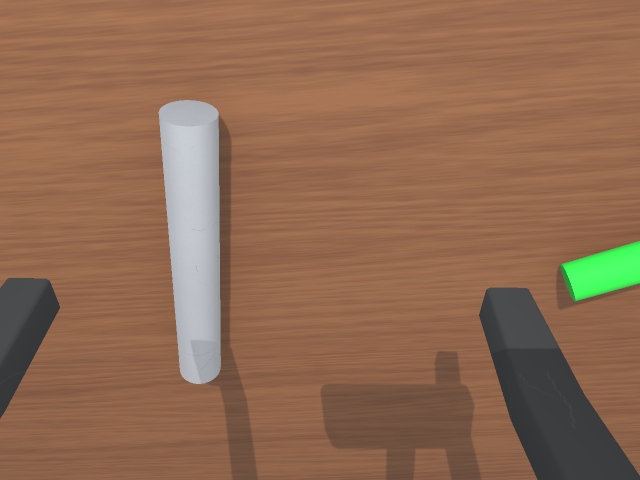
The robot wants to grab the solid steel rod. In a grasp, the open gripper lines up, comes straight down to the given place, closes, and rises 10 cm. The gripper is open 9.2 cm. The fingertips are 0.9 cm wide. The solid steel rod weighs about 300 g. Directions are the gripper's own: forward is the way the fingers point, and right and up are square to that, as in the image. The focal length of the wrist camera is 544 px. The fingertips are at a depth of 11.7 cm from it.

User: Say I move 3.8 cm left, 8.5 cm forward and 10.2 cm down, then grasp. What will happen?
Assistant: It's held firmly, and lifts cleanly.

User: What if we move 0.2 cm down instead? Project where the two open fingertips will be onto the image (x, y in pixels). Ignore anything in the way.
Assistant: [58, 302] and [480, 310]

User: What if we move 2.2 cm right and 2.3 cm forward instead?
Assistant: [178, 230] and [547, 238]

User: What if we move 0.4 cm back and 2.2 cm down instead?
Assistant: [74, 374] and [467, 381]

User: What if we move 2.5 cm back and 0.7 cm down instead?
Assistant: [12, 415] and [505, 424]

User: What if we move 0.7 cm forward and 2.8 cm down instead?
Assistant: [96, 352] and [454, 359]

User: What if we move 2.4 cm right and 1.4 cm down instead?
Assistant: [174, 341] and [570, 348]
